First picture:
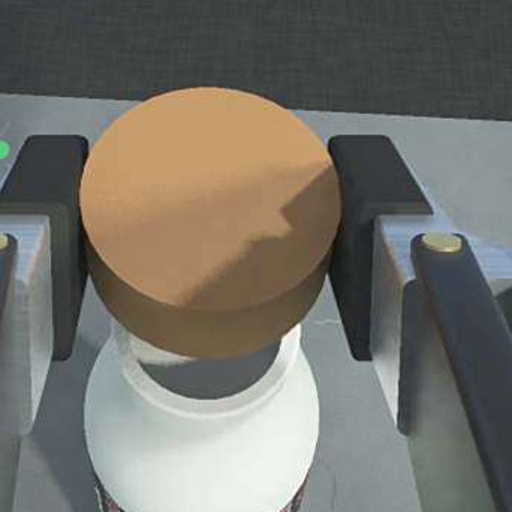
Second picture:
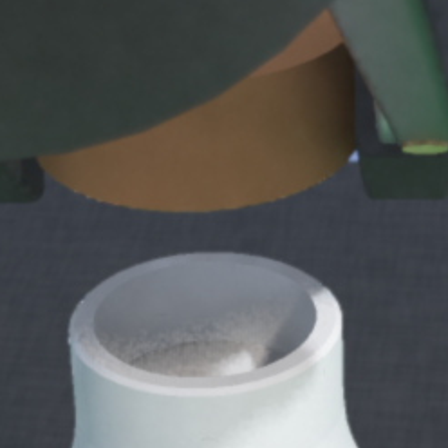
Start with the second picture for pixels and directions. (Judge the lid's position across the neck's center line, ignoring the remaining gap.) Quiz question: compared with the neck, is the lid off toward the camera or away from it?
Away from it
